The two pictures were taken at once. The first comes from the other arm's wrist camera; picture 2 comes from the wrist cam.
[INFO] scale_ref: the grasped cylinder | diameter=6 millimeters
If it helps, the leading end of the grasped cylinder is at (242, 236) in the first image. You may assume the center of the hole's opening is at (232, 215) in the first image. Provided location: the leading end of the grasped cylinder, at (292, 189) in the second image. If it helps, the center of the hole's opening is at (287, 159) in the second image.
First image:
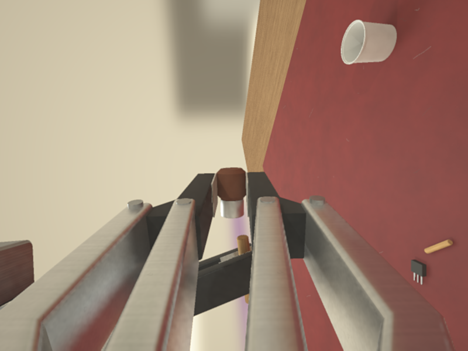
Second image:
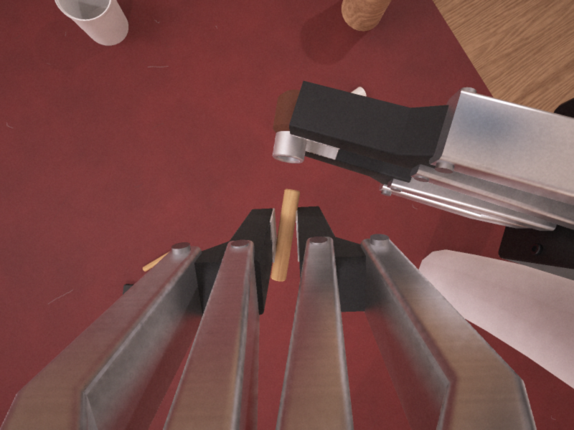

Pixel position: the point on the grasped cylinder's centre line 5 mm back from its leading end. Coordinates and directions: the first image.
(243, 246)
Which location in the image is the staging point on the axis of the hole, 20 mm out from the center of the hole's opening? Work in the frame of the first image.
(233, 252)
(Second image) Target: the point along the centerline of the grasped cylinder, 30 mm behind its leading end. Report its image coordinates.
(280, 265)
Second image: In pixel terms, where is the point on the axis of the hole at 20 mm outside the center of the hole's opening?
(279, 212)
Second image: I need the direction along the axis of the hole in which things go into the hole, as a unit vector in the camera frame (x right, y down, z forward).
[0.16, -0.99, 0.04]
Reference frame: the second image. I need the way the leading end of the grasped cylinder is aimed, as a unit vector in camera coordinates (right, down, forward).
[0.16, -0.99, -0.06]
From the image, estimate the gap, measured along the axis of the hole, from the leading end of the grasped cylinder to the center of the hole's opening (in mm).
10 mm
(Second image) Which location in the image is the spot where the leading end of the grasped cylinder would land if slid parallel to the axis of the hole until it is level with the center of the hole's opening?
(296, 163)
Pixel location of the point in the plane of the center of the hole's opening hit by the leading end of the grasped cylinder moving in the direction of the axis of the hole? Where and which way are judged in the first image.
(241, 216)
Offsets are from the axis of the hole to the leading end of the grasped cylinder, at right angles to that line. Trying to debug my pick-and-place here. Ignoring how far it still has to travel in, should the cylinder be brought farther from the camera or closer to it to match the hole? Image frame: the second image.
Closer
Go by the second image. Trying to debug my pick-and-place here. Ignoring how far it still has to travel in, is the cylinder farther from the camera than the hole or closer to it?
Farther
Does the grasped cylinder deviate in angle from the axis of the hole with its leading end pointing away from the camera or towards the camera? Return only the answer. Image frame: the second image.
Towards
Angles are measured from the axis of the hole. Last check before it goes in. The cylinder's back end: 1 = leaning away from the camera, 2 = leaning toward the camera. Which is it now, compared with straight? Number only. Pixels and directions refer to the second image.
1
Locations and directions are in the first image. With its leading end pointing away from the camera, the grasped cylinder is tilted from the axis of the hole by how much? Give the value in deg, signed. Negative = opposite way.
0
